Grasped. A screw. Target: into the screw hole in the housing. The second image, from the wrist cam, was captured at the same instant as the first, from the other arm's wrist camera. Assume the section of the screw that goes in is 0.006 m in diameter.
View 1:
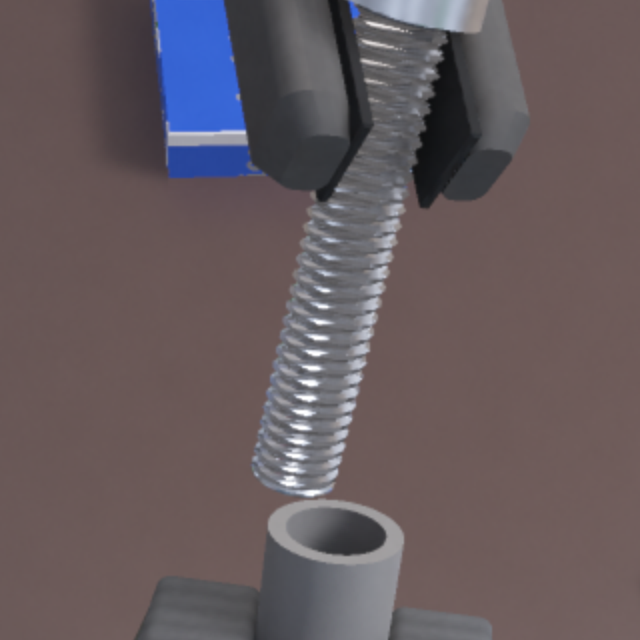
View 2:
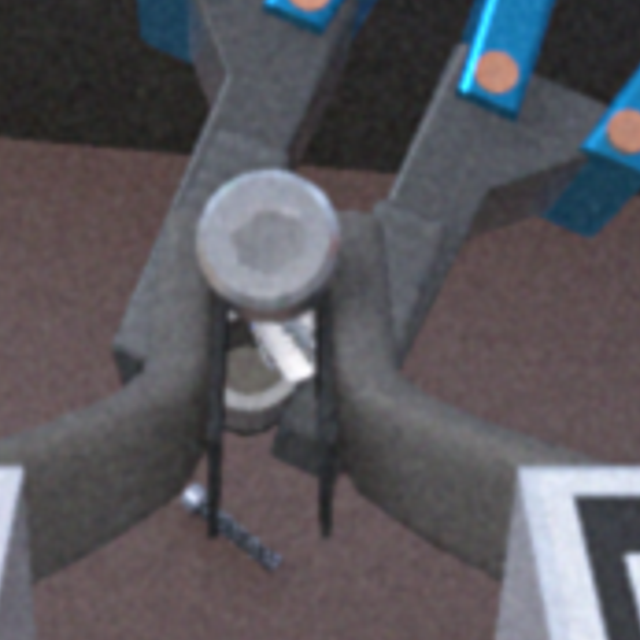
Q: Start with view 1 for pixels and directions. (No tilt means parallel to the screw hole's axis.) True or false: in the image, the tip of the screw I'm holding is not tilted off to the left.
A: False

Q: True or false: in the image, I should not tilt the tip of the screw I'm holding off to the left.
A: True

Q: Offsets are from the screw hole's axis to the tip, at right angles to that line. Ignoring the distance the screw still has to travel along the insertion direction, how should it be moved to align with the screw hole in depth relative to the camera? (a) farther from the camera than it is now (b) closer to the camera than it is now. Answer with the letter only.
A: a

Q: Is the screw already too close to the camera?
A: Yes

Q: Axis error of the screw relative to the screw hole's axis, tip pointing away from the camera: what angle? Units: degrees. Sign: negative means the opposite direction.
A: 1

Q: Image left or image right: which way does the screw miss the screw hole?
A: Image left
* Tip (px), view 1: [292, 477]
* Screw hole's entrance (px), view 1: [336, 530]
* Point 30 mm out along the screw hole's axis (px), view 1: [394, 105]
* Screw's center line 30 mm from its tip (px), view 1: [397, 37]
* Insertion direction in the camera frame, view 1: [-0.17, 0.88, 0.44]
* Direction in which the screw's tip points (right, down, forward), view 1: [-0.27, 0.85, 0.44]
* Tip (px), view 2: [294, 345]
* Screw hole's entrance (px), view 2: [250, 354]
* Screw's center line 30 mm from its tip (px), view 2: [273, 262]
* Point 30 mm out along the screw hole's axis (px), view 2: [254, 300]
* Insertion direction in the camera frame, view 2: [-0.09, 0.34, 0.94]
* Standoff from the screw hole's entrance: 5 mm
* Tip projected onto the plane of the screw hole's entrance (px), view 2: [293, 352]
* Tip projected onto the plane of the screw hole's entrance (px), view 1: [285, 535]
